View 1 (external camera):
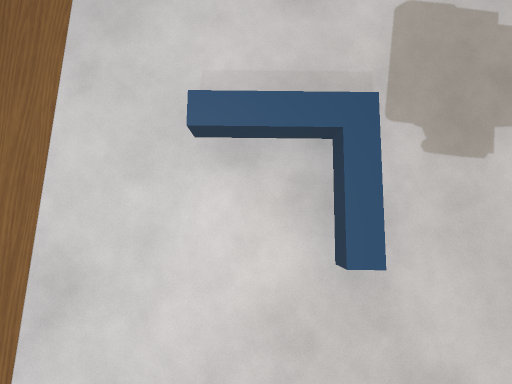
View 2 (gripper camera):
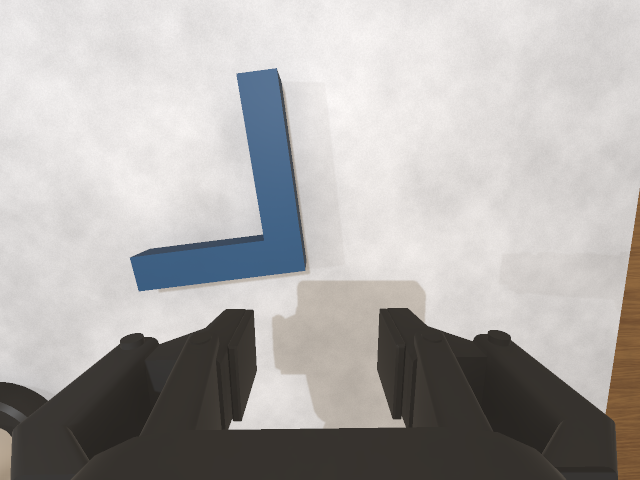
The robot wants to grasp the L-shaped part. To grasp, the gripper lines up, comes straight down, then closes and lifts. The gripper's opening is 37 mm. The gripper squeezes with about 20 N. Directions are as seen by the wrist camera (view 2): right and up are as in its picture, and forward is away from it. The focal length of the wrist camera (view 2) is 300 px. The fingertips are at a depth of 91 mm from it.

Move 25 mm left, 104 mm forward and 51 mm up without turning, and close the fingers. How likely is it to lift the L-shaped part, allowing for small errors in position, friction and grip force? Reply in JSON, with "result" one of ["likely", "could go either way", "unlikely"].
{"result": "likely"}

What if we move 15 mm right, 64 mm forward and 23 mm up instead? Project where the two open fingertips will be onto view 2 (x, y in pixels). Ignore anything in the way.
(310, 254) and (382, 254)

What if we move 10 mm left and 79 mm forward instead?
(267, 293) and (333, 293)

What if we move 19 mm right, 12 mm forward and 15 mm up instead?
(319, 285) and (427, 284)

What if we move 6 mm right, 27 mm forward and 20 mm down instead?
(286, 369) and (380, 368)
